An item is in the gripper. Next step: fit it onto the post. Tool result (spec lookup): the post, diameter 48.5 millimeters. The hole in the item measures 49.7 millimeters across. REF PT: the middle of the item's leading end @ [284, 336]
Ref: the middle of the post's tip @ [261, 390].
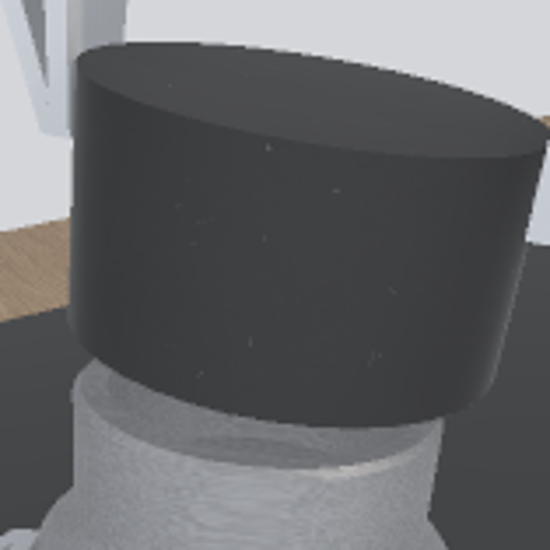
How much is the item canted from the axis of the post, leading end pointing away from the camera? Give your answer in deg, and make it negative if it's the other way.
1
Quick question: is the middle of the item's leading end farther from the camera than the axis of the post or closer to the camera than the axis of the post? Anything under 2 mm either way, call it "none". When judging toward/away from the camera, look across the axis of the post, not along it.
none
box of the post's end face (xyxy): [81, 329, 436, 468]
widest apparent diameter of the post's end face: 358 px
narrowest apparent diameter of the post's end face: 135 px
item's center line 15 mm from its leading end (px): [301, 216]
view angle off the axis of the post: 68 degrees
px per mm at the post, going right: 7.6
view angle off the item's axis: 70 degrees
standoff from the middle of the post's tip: 0.0072 m
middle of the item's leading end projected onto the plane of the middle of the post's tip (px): [279, 390]
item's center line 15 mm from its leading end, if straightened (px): [295, 215]
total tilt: 3 degrees
